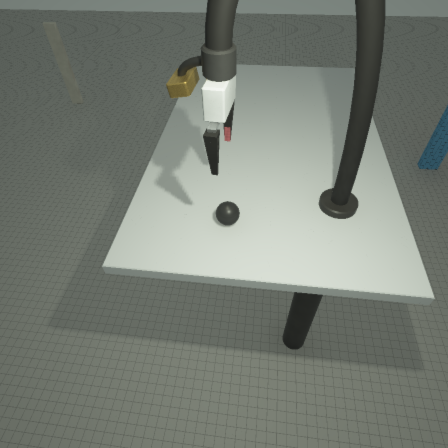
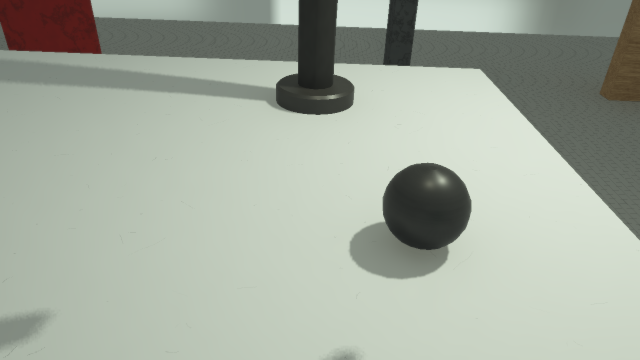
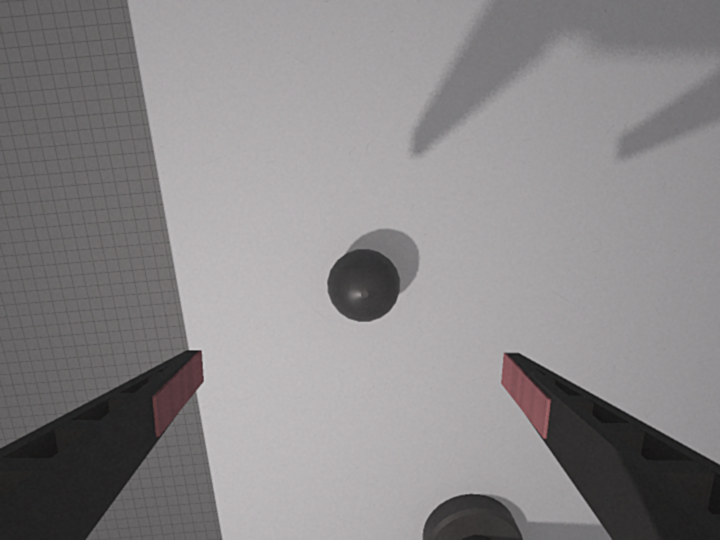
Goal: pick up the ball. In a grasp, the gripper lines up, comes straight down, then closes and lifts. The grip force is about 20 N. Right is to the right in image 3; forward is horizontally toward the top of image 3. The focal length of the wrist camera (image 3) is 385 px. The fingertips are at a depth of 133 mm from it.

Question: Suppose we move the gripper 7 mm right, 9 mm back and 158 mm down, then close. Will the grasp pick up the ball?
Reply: Yes

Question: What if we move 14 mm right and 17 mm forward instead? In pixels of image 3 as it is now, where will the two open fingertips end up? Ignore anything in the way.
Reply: (241, 318) and (546, 321)

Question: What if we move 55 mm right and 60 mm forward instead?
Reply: (363, 187) and (686, 192)

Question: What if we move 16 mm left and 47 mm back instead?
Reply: (169, 485) and (450, 486)

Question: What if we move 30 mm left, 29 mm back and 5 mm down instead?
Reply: (133, 433) and (412, 434)
